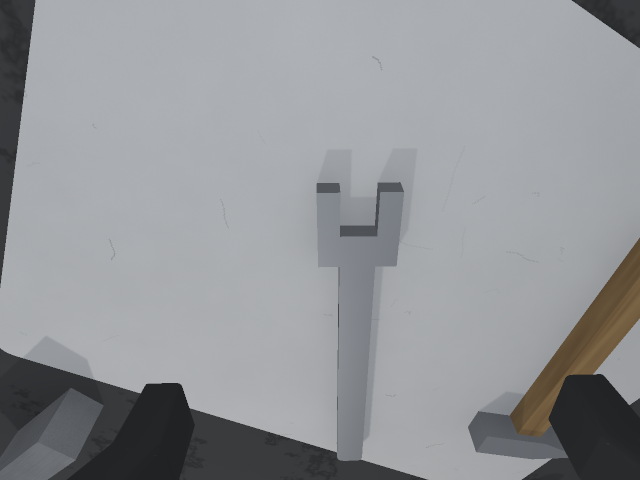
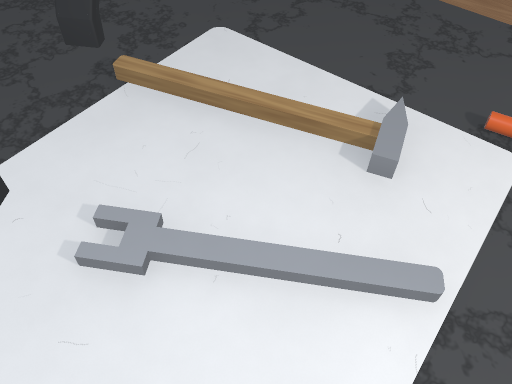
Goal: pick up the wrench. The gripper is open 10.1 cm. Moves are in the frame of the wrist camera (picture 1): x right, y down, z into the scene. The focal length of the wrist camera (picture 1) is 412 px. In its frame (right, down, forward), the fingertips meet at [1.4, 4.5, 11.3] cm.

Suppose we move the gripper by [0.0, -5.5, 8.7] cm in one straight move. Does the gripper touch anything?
No.

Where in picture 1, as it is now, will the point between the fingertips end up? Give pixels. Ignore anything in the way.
[349, 219]

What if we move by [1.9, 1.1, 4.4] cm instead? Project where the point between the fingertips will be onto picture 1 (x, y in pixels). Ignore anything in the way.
[407, 386]

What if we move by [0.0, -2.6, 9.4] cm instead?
[347, 278]
